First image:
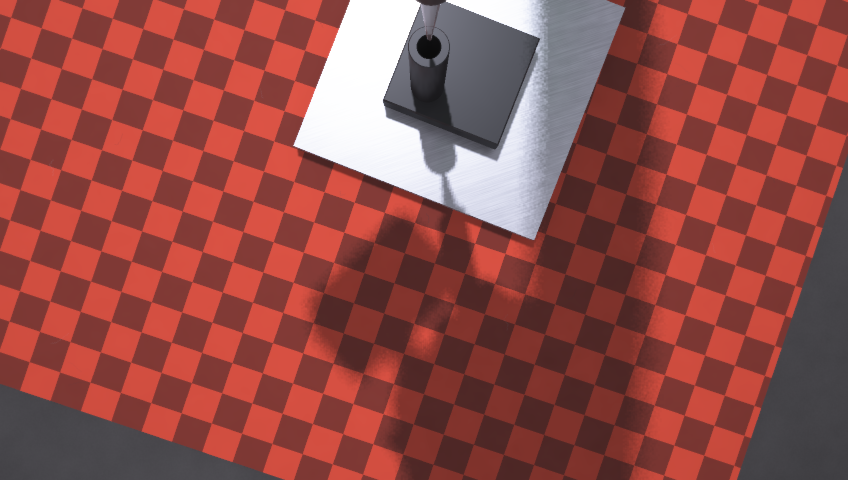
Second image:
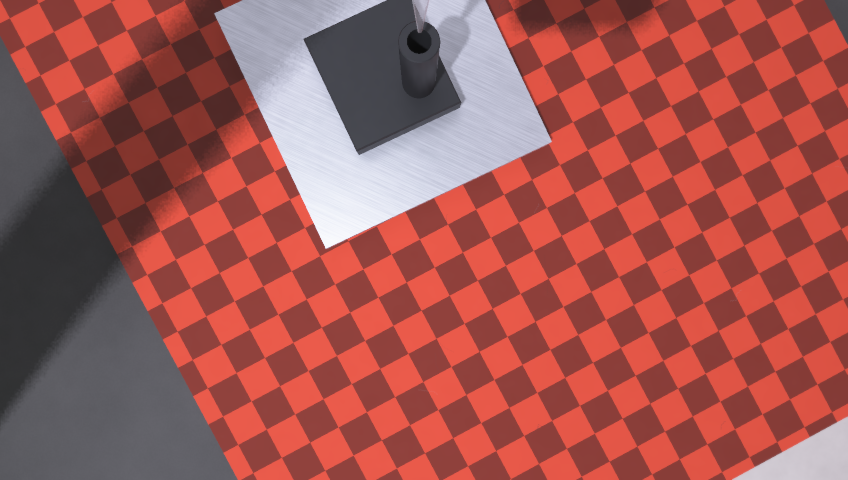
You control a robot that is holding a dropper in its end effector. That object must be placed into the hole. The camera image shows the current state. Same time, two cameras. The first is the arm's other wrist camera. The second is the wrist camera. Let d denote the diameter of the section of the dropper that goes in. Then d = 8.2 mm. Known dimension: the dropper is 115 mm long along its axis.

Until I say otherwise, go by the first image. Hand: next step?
It's lined up and straight, so guide it straight in.
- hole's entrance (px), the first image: [428, 46]
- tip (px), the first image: [429, 38]
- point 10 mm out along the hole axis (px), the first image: [429, 35]
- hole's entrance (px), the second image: [419, 41]
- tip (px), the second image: [419, 30]
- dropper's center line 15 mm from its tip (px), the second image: [420, 10]
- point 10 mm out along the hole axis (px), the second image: [419, 29]
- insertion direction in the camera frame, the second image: [-0.02, 0.00, 1.00]
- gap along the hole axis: 8.3 mm
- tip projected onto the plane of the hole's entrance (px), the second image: [419, 40]
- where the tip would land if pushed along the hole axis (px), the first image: [429, 47]
